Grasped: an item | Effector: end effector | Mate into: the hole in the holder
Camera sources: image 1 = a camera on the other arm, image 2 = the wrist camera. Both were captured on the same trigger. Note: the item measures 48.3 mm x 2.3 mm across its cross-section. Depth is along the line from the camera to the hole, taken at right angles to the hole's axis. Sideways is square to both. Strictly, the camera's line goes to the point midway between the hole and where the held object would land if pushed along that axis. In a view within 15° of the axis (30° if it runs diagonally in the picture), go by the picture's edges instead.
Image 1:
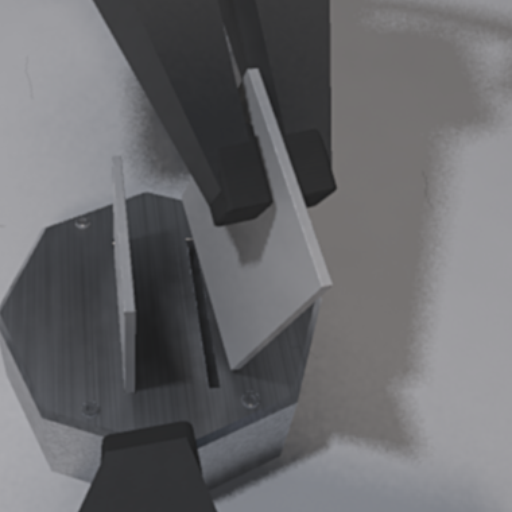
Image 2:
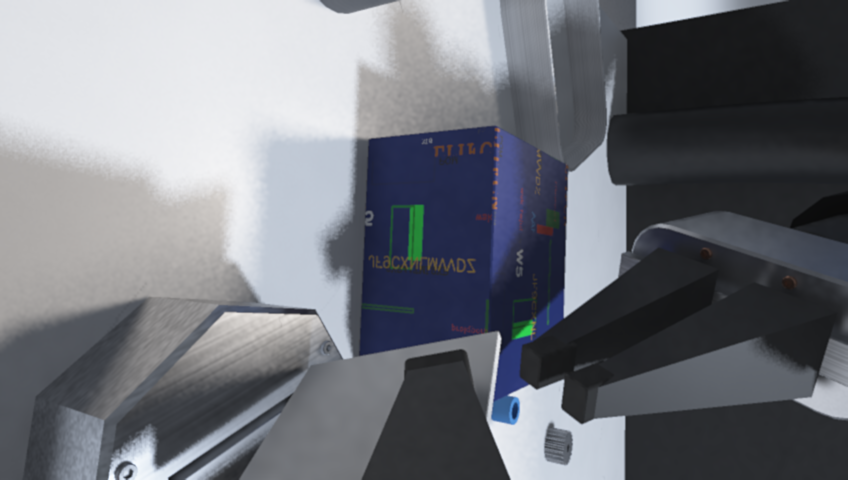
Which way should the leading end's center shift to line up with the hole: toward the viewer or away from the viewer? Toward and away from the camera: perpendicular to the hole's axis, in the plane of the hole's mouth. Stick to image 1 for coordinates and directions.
toward

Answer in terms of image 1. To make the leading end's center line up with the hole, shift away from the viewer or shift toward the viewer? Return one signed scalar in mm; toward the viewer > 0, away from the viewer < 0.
+2.4

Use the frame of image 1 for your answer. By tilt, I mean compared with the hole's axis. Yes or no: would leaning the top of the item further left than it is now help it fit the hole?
yes

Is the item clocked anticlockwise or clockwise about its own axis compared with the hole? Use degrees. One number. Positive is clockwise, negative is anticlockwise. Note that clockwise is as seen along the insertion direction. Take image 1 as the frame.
-11

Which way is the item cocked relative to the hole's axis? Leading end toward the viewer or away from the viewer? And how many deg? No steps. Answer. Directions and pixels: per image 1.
away, 14 degrees

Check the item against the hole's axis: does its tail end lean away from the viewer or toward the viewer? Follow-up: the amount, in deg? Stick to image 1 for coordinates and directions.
toward, 14 degrees
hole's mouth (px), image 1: x=201, y=307
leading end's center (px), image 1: x=209, y=279
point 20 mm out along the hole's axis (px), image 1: x=207, y=258
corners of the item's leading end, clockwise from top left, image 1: x=181, y=197, x=189, y=196, x=239, y=368, x=230, y=370
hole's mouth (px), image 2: x=255, y=424
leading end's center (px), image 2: x=273, y=430
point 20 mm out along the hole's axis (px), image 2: x=314, y=440
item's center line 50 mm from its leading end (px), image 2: x=471, y=401
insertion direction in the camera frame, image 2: [-0.85, -0.01, 0.53]
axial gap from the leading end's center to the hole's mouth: 9.0 mm
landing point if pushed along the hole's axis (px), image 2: x=248, y=423
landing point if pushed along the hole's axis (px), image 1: x=206, y=301
